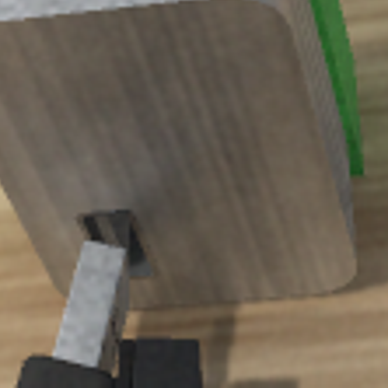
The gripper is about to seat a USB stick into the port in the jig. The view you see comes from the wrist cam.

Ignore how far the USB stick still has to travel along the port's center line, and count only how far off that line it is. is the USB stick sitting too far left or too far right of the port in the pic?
too far left
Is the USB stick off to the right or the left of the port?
It's off to the left.
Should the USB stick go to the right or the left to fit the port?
It should go to the right.
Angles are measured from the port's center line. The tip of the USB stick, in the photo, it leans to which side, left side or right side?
right
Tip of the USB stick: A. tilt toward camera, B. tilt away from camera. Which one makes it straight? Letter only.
B
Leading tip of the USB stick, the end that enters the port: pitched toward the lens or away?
Toward the lens
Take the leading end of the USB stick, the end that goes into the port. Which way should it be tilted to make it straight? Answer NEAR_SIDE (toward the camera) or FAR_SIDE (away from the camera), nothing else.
FAR_SIDE
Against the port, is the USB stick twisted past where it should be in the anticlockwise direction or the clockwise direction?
clockwise
